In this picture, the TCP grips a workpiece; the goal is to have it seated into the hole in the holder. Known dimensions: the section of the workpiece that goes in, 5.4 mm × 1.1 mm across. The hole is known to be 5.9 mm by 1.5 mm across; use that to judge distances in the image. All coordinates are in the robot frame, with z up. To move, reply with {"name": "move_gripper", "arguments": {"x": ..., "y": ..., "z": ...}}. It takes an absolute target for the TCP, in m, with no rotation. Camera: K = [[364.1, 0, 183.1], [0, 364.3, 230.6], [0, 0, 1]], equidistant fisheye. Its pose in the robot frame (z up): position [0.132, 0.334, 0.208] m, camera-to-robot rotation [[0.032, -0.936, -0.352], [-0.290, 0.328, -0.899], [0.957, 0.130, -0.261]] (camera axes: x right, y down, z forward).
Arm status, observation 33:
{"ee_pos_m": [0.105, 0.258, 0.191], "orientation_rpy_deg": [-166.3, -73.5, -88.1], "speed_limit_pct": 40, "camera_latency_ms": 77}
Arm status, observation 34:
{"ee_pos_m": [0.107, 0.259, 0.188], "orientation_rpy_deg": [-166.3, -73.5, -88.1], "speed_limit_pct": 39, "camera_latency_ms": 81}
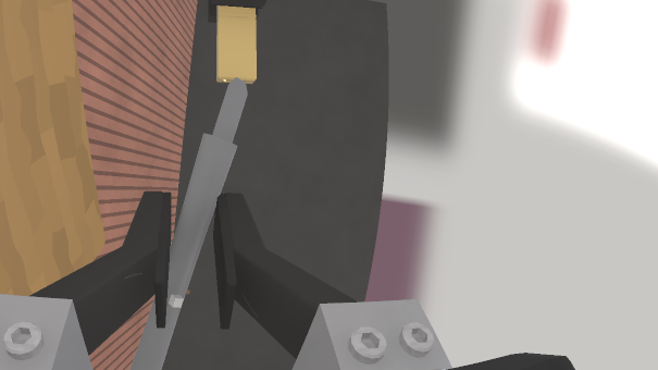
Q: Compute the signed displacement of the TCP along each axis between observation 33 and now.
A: [0.002, 0.001, -0.003]
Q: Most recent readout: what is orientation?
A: [-166.3, -73.5, -88.1]
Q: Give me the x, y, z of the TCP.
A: [0.107, 0.259, 0.188]
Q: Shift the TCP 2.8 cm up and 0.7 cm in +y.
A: {"name": "move_gripper", "arguments": {"x": 0.107, "y": 0.266, "z": 0.216}}
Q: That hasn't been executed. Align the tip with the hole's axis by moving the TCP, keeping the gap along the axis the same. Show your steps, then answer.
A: Now at [0.107, 0.259, 0.188]
Move by [-0.001, -0.003, -0.001]
x: 0.107 - 0.001 = 0.106
y: 0.259 - 0.003 = 0.256
z: 0.188 - 0.001 = 0.187
Final answer: {"name": "move_gripper", "arguments": {"x": 0.106, "y": 0.256, "z": 0.187}}
